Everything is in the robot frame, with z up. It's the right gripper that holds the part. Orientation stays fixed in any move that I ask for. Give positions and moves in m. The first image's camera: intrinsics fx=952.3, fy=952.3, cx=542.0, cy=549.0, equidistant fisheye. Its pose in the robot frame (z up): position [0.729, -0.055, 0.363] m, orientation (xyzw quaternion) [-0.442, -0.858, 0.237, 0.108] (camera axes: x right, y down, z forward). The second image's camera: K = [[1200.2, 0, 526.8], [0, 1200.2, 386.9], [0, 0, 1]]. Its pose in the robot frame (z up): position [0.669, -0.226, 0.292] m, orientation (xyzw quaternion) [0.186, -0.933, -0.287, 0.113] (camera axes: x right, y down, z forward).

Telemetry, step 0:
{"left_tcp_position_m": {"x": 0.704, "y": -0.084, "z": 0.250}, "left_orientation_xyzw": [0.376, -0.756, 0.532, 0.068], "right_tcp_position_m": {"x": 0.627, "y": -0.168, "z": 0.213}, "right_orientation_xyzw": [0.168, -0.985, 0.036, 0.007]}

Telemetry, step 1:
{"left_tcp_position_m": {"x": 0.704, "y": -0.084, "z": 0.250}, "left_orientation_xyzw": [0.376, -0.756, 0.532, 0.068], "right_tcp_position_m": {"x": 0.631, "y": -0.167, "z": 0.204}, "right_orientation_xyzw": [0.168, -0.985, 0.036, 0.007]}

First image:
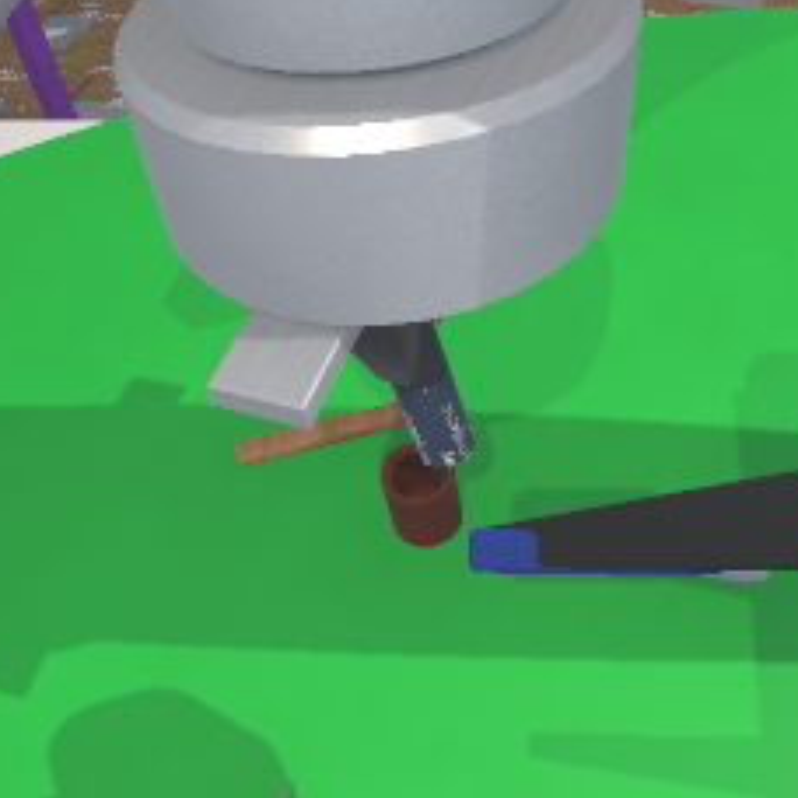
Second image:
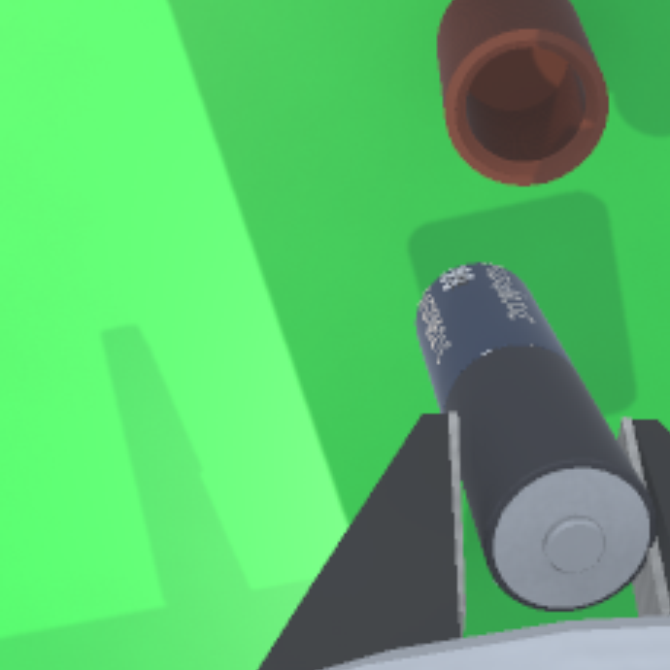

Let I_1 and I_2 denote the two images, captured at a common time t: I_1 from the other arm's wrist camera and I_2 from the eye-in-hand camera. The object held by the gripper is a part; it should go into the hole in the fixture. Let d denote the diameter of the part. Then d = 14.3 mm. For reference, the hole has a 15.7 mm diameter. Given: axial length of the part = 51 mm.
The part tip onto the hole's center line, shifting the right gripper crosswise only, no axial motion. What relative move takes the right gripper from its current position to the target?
{"x": -0.002, "y": -0.017, "z": 0.000}
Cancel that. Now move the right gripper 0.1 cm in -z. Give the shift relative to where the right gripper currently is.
{"x": 0.000, "y": 0.000, "z": -0.001}
